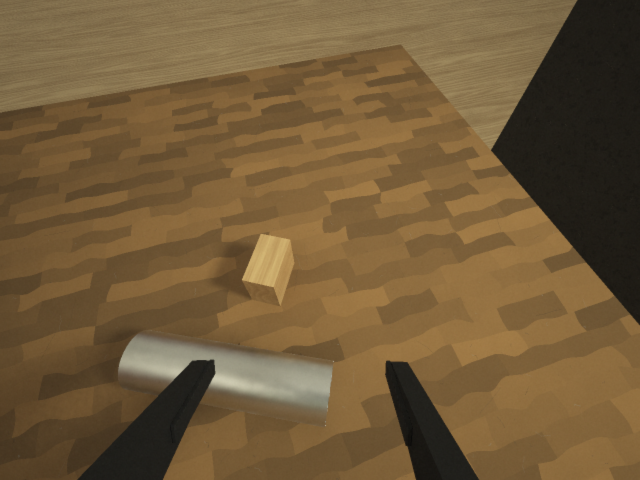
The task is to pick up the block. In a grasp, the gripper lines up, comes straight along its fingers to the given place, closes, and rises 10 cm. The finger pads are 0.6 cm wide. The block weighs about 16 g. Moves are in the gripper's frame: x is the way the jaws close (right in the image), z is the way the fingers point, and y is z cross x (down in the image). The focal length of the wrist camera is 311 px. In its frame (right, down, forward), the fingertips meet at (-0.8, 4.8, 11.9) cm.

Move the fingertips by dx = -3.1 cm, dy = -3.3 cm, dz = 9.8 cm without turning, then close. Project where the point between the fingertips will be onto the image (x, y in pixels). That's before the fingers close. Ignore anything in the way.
(264, 232)

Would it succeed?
No
